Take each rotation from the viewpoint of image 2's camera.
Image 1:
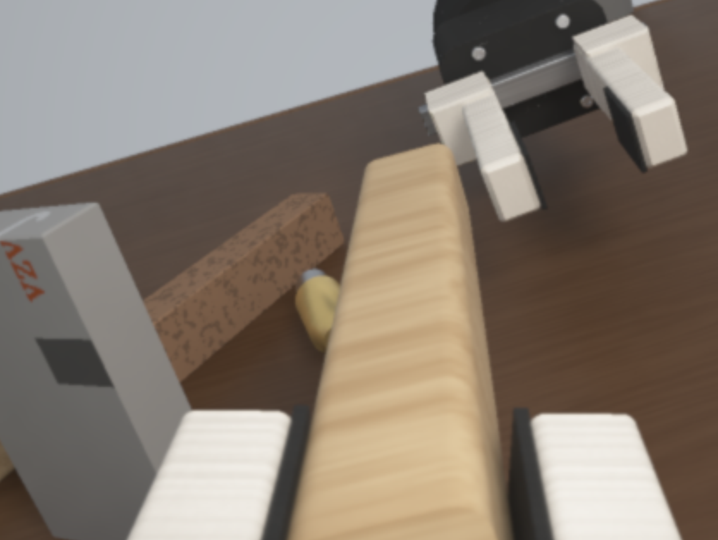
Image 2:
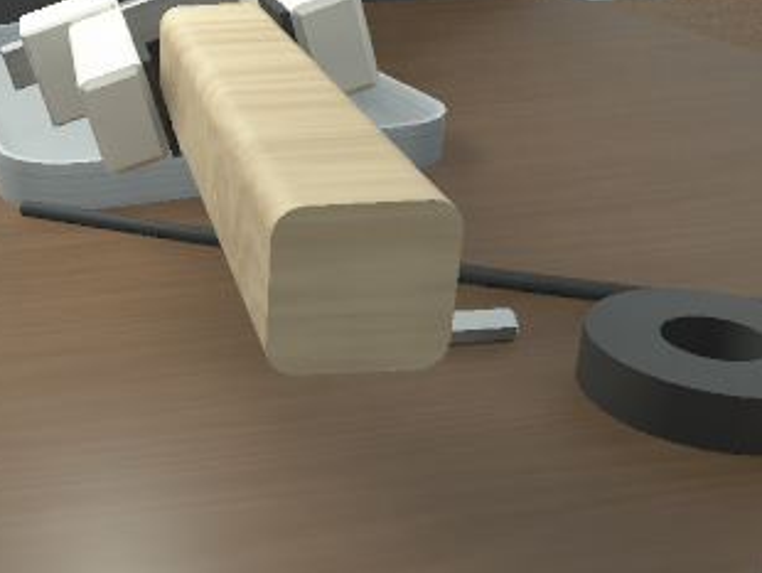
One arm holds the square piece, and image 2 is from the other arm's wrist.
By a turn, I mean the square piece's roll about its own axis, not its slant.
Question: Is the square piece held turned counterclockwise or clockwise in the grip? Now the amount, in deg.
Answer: clockwise, 17°
